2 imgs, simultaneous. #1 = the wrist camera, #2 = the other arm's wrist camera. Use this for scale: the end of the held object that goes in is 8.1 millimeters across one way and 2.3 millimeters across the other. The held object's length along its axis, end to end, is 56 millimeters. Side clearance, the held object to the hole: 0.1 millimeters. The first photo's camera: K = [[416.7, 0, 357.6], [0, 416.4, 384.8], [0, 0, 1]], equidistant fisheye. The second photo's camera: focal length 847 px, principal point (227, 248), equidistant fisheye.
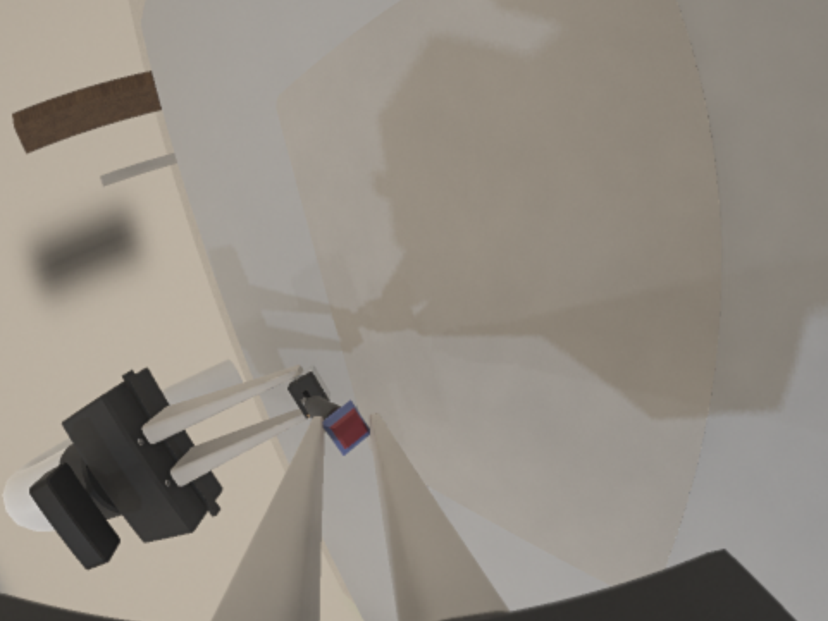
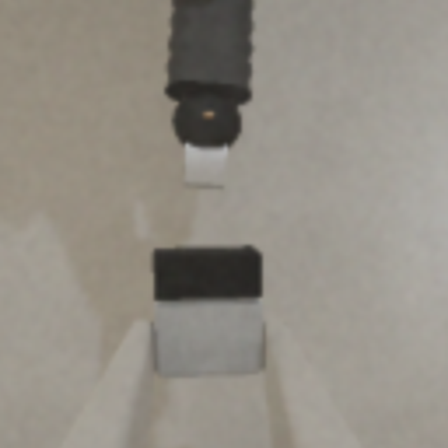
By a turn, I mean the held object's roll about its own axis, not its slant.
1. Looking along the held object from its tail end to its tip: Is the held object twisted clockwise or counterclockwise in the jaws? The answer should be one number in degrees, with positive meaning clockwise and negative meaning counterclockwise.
-30
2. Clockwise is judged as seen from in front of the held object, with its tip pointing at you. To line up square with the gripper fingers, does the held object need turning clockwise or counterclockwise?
counterclockwise
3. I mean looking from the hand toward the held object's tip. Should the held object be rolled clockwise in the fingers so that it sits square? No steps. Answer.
yes
